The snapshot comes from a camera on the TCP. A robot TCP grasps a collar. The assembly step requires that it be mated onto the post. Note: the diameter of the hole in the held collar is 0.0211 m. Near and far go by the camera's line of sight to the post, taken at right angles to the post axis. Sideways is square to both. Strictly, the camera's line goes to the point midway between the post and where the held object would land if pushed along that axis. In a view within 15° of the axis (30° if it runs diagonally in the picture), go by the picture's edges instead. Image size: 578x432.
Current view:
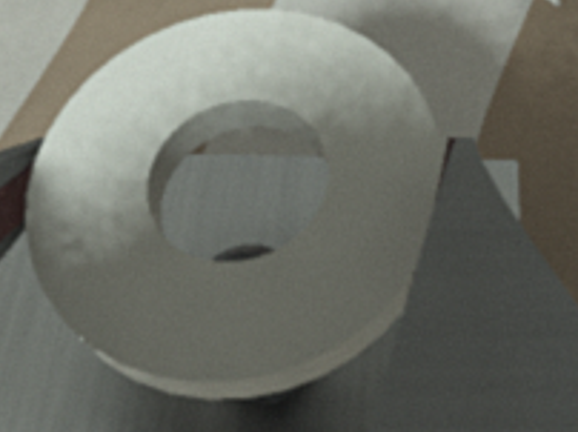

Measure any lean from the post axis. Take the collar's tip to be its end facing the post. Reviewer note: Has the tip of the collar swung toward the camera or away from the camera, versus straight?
The tip has swung 4.4° away from the camera.

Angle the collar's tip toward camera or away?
toward

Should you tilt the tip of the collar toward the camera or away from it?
toward

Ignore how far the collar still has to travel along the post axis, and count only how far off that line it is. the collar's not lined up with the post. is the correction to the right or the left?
to the left

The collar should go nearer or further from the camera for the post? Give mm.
Nearer, 8.9 mm.

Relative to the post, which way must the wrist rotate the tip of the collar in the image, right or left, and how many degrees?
Left, 3.8 degrees

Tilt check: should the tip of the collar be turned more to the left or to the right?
left
